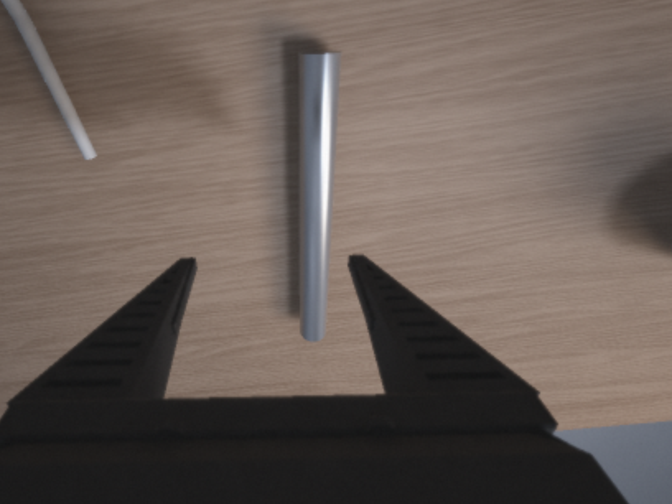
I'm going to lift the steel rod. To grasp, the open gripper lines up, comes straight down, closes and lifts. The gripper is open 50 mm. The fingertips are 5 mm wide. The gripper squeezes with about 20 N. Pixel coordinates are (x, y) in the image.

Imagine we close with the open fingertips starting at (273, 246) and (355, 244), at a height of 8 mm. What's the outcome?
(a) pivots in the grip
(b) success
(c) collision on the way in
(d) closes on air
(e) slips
b
